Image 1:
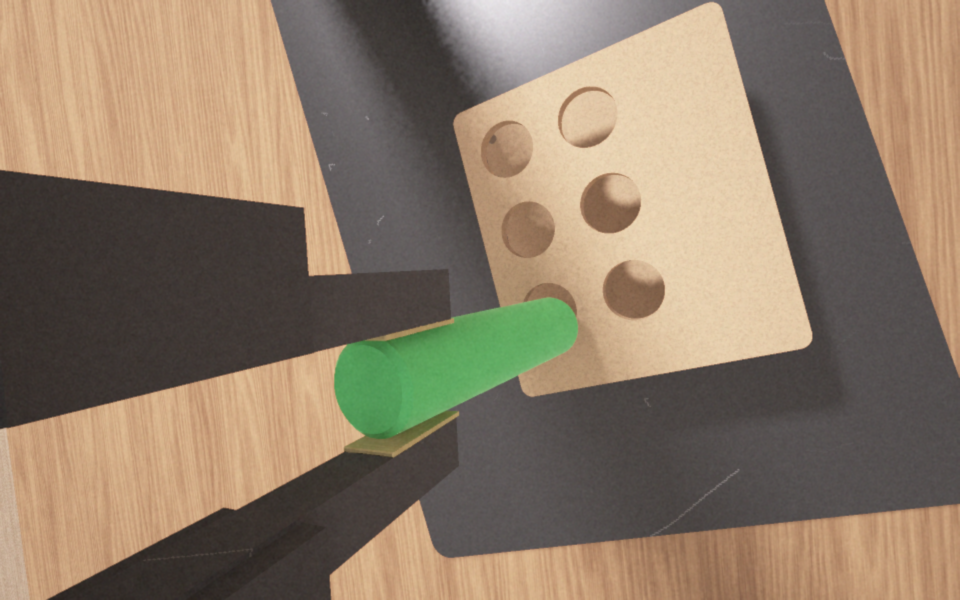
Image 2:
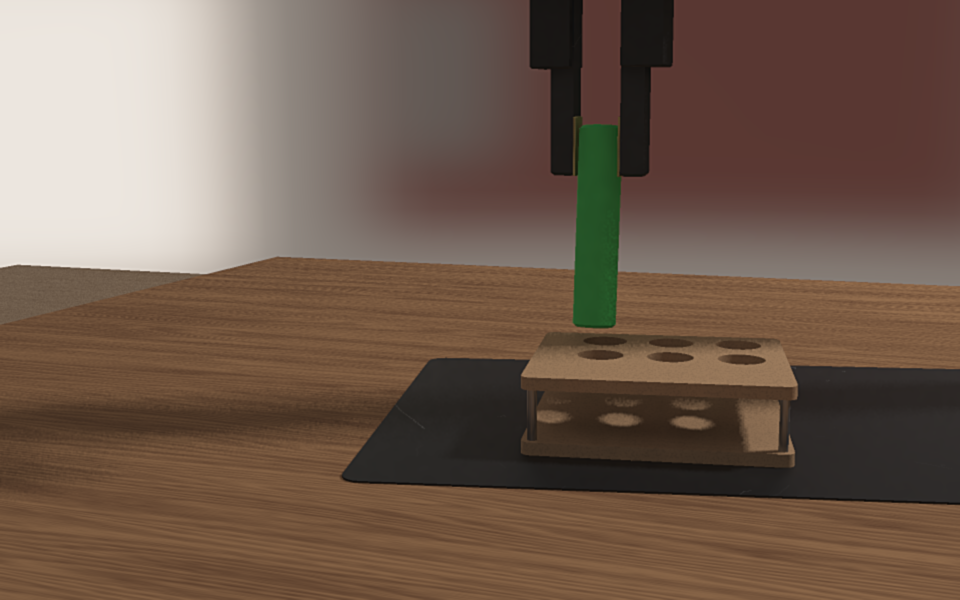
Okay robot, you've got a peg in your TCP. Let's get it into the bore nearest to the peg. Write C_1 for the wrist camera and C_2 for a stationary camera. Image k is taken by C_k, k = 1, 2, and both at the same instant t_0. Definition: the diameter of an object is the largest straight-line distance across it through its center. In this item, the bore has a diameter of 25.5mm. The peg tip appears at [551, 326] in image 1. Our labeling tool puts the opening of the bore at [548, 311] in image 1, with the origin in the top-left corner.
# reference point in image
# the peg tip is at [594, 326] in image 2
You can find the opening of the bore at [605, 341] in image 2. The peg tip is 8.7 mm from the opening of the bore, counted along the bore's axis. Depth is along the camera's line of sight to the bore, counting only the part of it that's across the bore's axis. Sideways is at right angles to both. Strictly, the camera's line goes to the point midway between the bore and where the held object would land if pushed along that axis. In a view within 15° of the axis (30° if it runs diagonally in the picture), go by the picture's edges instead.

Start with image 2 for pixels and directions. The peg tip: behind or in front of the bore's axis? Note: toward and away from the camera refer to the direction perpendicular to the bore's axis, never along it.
in front
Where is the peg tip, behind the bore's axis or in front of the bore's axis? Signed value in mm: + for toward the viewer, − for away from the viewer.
2
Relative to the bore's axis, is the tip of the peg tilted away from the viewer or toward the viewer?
toward
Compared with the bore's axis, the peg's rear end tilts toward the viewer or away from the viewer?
away
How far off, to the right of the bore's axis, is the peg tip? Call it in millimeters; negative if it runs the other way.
-7
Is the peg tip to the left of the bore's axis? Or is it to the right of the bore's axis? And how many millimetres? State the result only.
left, 7 mm
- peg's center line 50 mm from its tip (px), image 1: [496, 344]
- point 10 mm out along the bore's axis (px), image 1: [542, 313]
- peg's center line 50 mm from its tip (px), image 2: [597, 240]
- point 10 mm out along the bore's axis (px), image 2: [605, 324]
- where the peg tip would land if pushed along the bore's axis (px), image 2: [593, 341]
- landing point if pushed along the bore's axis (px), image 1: [556, 323]
